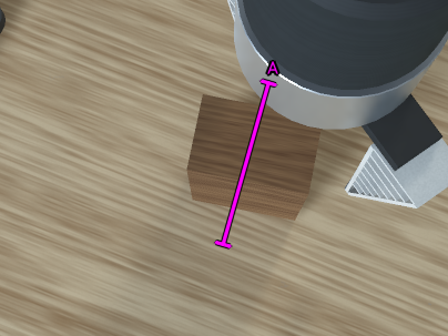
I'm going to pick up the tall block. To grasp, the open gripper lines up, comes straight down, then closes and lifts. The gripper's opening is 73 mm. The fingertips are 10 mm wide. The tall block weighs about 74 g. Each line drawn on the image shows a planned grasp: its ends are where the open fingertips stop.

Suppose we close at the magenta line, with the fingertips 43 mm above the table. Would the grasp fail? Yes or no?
No
